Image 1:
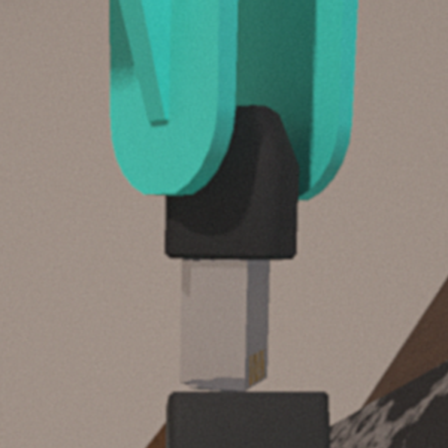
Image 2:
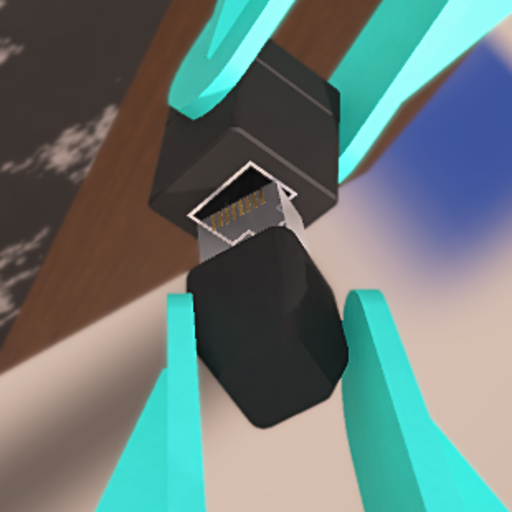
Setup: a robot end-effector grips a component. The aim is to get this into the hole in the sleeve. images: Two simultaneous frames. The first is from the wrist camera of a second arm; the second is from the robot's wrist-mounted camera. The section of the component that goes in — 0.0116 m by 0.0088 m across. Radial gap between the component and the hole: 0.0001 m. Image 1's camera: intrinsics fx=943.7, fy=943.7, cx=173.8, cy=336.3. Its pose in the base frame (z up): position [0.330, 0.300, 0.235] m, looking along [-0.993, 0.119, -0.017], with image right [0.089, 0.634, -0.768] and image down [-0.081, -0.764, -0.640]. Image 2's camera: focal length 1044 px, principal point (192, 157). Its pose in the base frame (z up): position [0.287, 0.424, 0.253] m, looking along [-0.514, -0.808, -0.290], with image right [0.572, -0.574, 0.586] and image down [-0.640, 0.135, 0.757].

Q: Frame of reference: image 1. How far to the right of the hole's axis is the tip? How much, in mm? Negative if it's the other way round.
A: -1
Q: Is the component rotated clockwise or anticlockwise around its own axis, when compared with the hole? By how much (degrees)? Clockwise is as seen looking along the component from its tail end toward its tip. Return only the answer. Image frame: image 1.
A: clockwise, 20 degrees
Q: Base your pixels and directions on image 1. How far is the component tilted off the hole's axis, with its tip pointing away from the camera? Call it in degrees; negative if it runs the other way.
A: 15
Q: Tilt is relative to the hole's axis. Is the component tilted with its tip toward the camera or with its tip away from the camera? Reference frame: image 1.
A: It's tilted 15° with its tip away from the camera.
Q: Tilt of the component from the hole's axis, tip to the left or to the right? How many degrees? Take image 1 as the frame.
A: left, 2 degrees
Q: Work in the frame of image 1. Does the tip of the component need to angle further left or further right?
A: Further right
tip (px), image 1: (229, 384)
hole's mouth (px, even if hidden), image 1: (241, 398)
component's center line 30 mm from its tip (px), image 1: (234, 130)
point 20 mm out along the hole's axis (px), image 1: (239, 237)
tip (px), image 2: (249, 219)
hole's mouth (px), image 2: (241, 204)
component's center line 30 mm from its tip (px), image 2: (273, 370)
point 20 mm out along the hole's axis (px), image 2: (227, 322)
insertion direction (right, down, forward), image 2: [0.12, -0.64, 0.76]
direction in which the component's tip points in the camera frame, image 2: [-0.04, -0.46, 0.89]
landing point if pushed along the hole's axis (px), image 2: (250, 210)
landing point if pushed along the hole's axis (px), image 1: (229, 398)
